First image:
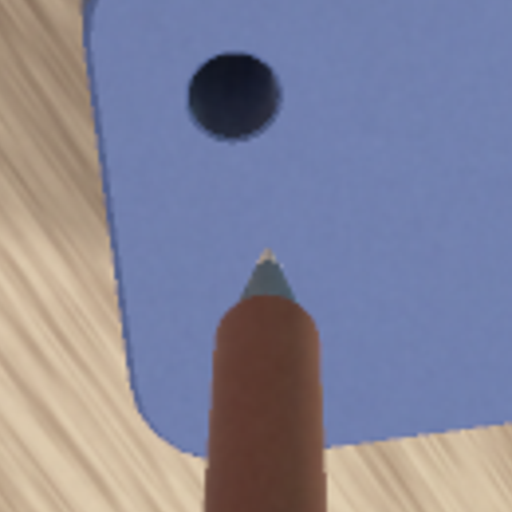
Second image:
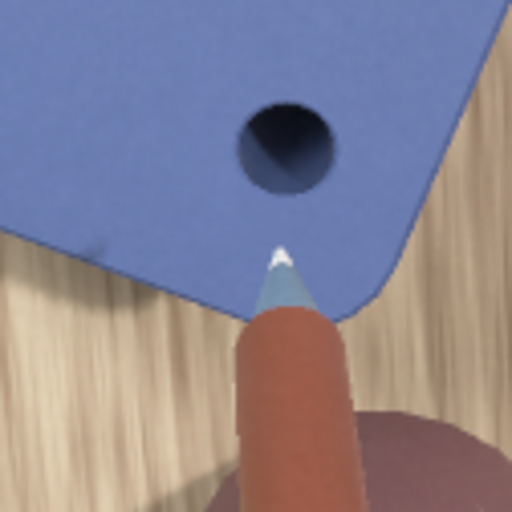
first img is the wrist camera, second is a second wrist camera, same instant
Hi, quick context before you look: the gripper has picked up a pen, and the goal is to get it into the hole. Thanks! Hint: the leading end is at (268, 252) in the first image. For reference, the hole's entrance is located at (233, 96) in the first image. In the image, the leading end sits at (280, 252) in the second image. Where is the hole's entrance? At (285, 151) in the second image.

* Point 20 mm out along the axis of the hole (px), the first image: (251, 174)
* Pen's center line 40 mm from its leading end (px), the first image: (265, 460)
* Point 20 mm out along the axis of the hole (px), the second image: (281, 208)
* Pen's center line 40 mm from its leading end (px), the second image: (301, 488)
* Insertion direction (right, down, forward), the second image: [0.11, -0.32, 0.94]
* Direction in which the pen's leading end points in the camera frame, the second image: [0.05, -0.42, 0.91]
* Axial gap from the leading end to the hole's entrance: 35.6 mm
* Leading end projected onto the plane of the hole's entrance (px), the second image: (288, 143)
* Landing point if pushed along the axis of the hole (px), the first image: (235, 103)
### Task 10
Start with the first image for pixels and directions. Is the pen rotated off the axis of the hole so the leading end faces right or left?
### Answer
Right
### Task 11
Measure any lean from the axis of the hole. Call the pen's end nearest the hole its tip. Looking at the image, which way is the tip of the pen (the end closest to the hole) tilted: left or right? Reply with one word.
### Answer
right
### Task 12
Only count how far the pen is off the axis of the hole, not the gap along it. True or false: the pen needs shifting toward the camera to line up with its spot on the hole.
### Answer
True
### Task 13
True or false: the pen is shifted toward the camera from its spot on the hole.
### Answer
False
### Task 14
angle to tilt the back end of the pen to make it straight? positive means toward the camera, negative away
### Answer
-5°
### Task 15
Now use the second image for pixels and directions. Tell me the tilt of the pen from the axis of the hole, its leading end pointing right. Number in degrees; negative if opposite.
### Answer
-3
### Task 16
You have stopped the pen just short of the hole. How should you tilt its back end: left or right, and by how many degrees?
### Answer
Left, 3°
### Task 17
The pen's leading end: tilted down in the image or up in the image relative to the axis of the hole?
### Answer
Up
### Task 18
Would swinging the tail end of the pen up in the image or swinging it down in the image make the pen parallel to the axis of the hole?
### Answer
Up
